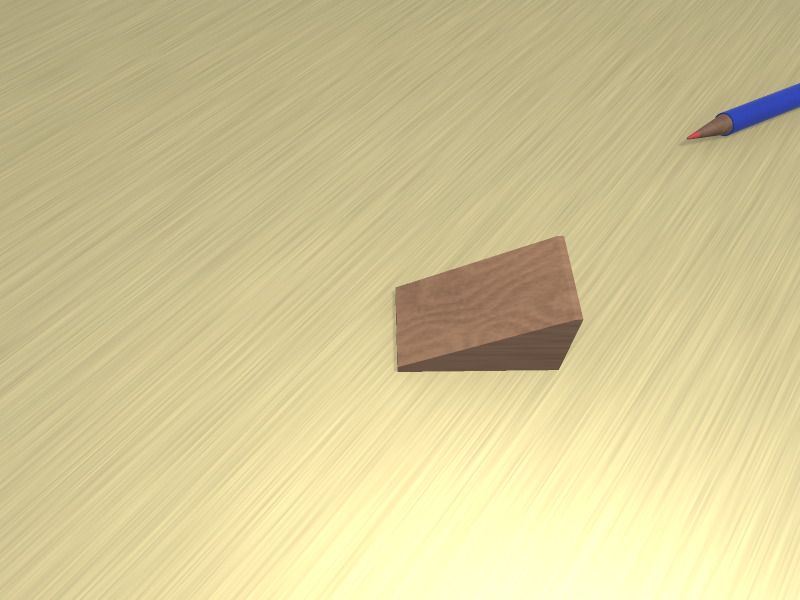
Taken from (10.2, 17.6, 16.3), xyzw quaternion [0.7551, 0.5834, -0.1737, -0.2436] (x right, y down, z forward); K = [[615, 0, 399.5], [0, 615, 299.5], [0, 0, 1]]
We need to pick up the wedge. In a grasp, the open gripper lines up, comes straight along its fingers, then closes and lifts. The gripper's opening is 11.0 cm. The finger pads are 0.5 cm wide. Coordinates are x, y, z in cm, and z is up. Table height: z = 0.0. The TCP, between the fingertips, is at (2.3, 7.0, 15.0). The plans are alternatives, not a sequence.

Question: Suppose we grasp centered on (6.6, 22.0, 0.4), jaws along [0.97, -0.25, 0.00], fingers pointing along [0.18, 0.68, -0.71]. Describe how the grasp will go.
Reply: A finger hits the wedge on the way in.

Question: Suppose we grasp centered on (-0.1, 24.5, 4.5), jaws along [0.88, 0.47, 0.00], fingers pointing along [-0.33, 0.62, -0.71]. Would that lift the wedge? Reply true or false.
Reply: false
